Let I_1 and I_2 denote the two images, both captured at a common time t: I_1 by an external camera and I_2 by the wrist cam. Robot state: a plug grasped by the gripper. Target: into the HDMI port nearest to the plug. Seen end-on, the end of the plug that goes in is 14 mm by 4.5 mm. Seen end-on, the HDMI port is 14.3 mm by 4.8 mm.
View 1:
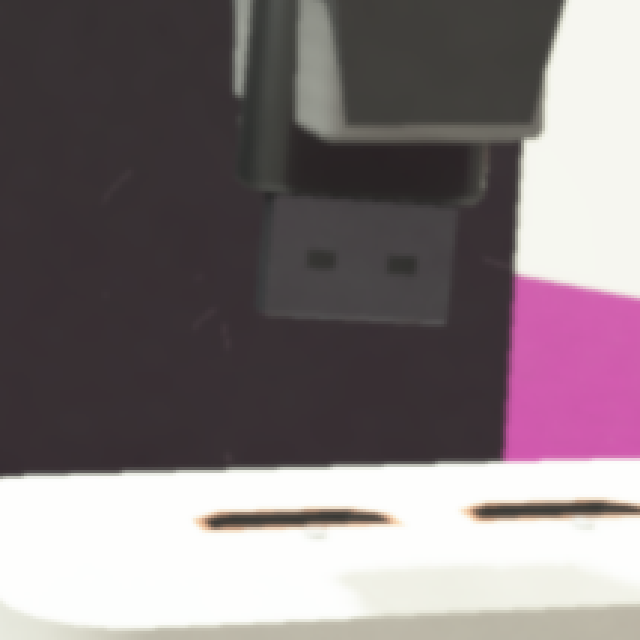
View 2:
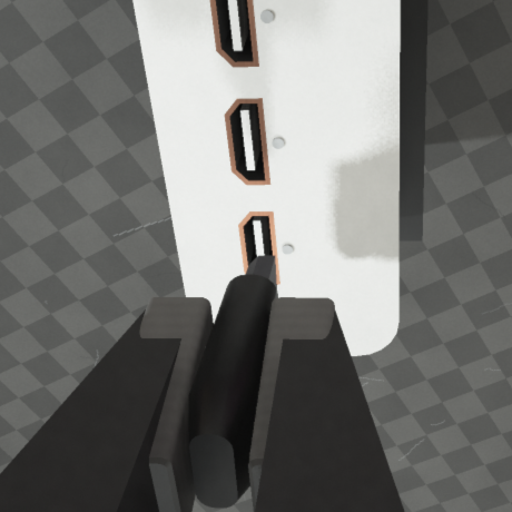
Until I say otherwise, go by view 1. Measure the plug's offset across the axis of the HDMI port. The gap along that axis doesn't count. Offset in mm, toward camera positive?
2 mm

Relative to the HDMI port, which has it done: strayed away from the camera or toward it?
toward

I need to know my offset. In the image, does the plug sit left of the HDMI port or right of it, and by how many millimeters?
Right of it, 3 mm

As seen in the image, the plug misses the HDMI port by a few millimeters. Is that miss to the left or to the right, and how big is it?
To the right, 3 mm

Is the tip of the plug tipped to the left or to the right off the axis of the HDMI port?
left

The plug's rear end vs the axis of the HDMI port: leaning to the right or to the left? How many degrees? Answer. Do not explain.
right, 3 deg

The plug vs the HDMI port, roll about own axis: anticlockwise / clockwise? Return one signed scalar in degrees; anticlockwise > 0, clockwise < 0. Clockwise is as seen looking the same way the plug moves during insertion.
-1

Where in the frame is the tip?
(347, 315)

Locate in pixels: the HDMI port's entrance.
(294, 518)

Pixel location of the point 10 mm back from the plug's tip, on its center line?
(360, 181)

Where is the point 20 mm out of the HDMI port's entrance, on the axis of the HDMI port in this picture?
(305, 258)

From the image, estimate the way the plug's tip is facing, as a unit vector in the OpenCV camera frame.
[-0.09, 0.98, 0.16]

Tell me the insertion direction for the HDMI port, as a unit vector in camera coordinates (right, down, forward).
[-0.04, 0.98, 0.21]

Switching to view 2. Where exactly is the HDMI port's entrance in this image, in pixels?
(259, 249)

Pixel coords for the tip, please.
(263, 291)

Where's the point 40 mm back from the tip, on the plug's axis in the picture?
(214, 471)

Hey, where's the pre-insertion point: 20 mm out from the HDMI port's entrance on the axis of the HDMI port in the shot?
(244, 317)

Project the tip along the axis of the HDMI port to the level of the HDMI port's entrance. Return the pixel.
(273, 237)

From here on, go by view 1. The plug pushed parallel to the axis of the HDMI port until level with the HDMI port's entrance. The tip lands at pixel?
(337, 527)

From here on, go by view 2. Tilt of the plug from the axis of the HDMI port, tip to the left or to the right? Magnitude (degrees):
right, 3 deg
